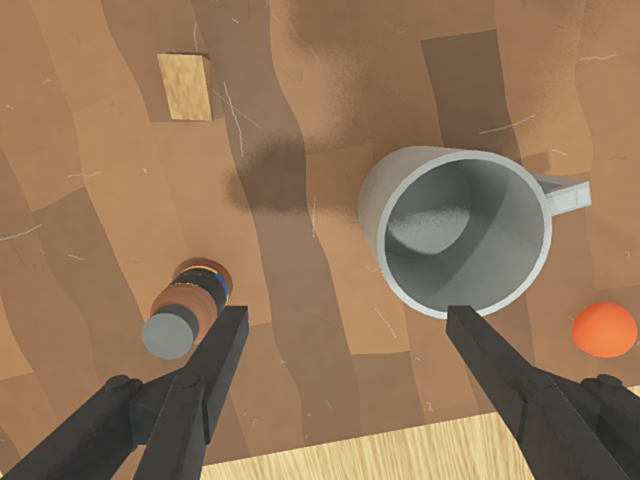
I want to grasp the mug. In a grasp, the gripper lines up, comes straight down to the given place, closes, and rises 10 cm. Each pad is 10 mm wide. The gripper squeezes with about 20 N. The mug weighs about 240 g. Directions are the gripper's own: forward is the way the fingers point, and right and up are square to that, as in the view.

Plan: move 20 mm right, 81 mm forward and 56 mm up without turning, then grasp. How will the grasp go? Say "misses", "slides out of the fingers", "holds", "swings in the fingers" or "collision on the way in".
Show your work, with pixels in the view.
Open fingertips: [310, 144] and [444, 145]
Their height above the table: 71 mm
Way in: a finger hits the mug at [460, 158].
Answer: collision on the way in
